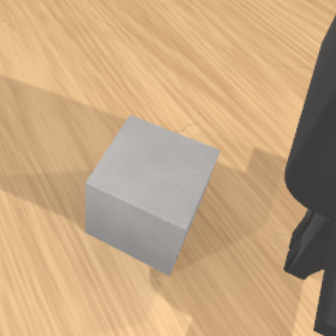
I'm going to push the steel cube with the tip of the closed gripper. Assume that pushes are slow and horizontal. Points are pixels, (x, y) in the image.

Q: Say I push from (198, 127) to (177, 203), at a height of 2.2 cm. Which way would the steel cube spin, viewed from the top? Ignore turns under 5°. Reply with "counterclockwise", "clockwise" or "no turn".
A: clockwise
